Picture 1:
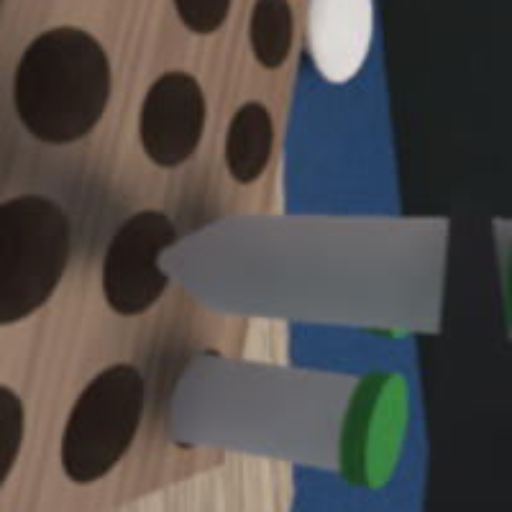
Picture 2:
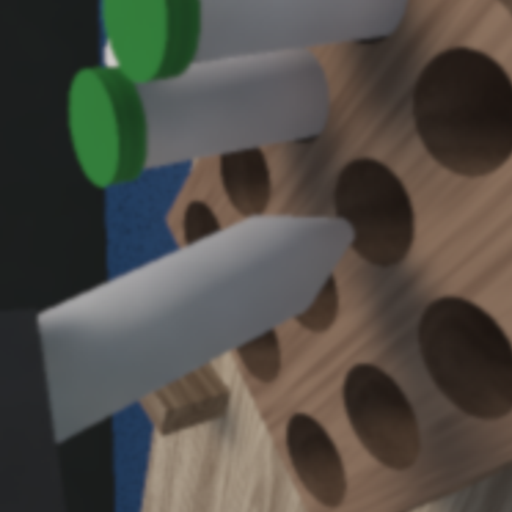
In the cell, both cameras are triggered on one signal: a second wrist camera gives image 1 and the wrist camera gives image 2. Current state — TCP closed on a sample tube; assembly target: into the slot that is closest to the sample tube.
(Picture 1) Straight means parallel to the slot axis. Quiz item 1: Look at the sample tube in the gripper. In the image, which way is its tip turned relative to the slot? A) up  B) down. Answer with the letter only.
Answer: B
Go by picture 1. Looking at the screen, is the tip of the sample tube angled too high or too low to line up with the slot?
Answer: Too low
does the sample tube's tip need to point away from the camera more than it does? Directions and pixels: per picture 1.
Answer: no
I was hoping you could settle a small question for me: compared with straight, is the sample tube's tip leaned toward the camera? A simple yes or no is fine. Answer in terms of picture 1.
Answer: No
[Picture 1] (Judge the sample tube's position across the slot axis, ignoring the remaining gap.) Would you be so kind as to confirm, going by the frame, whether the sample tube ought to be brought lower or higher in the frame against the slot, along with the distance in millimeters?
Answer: Lower, 1.5 mm
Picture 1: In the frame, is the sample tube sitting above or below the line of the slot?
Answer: Above
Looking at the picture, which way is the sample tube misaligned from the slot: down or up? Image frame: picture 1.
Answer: Up
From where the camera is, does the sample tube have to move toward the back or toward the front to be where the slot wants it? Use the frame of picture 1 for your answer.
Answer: back
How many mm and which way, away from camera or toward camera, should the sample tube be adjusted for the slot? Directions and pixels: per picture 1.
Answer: 2.6 mm away from the camera.
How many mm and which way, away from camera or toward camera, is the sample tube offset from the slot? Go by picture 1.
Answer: 2.6 mm toward the camera.
